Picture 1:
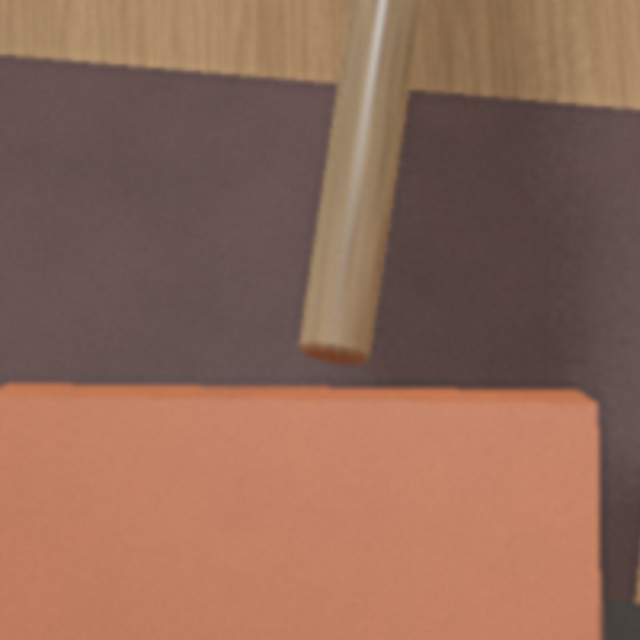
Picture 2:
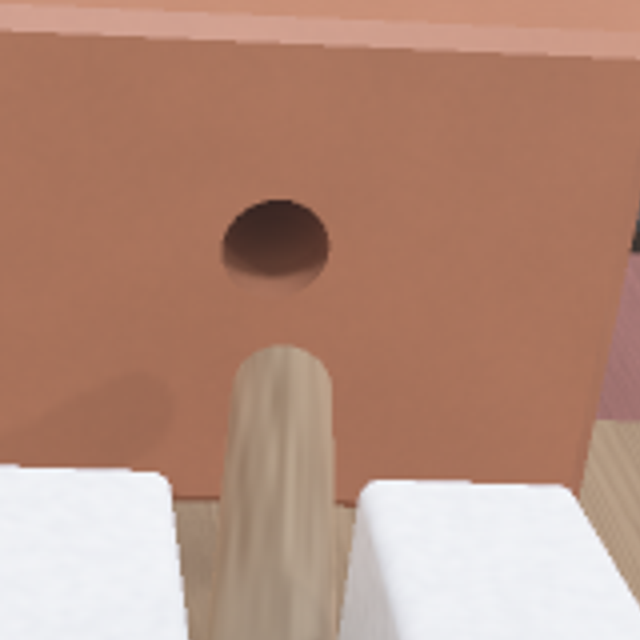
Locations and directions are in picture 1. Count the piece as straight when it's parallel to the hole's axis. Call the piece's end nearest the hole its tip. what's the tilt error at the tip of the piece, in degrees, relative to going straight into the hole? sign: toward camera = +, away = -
-6°
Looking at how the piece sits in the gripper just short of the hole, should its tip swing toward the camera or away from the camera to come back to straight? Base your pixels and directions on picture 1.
Its tip should swing 6° toward the camera.
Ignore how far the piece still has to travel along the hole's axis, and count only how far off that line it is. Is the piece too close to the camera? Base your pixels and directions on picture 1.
No.
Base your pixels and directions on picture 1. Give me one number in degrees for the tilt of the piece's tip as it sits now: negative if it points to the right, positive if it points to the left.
+7°
